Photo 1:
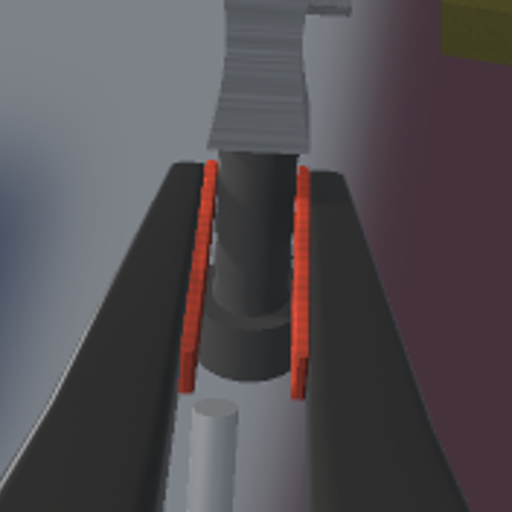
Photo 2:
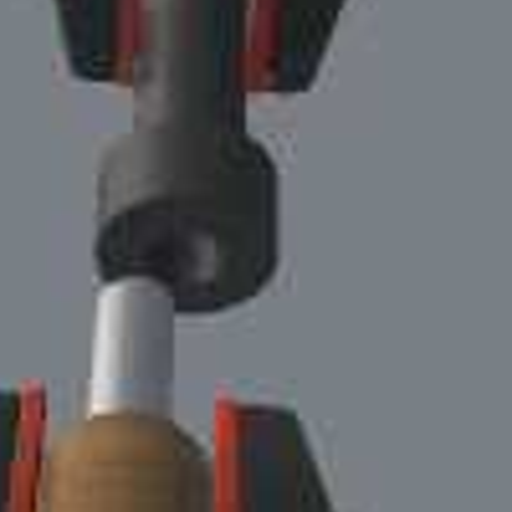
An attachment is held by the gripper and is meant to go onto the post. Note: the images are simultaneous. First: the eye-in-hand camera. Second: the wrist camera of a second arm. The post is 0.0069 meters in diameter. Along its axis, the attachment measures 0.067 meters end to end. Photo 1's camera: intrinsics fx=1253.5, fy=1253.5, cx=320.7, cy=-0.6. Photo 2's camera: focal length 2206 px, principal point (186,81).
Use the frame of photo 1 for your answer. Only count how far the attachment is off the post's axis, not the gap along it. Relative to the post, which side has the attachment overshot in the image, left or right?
Right
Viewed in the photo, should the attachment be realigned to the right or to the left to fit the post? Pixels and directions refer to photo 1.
Left
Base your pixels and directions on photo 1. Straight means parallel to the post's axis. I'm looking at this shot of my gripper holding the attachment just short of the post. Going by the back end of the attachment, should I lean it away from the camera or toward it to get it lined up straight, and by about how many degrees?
Away from the camera, 20°
